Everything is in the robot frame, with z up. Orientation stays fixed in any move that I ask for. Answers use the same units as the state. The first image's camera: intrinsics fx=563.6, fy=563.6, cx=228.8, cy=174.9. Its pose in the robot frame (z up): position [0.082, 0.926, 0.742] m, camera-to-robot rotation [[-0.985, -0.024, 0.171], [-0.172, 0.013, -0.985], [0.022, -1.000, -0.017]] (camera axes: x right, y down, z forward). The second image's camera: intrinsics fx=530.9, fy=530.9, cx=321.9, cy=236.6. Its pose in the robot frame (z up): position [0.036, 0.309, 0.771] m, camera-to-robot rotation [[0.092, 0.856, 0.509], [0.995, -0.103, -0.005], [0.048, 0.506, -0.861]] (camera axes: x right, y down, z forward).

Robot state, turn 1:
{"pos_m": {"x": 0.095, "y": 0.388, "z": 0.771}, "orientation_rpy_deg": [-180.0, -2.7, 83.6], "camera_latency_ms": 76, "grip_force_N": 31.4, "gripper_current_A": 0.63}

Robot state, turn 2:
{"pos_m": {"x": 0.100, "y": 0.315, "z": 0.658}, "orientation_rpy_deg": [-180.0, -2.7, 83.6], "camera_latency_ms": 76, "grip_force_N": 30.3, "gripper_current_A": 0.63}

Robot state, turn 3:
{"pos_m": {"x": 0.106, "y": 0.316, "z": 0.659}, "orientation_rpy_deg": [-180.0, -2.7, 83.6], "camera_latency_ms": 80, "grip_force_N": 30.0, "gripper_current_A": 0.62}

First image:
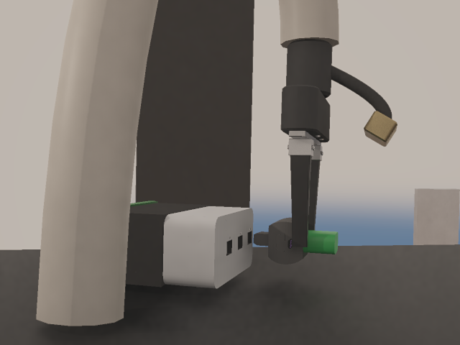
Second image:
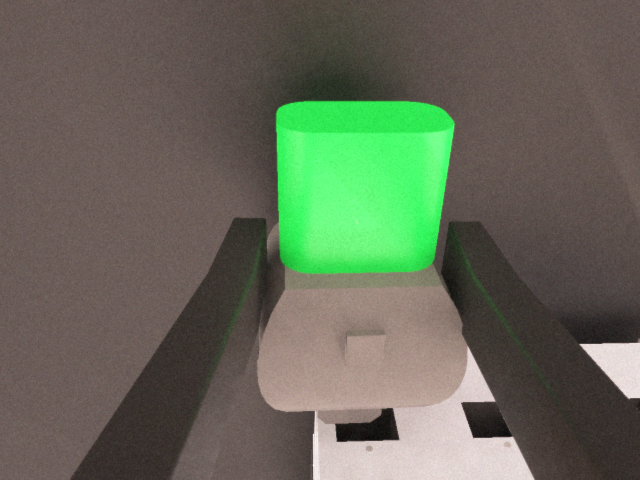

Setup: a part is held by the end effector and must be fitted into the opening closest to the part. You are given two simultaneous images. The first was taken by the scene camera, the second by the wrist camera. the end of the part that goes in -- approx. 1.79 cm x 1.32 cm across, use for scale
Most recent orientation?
[-180.0, -2.7, 83.6]
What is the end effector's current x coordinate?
0.106 m
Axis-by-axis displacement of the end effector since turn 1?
{"x": 0.011, "y": -0.072, "z": -0.112}
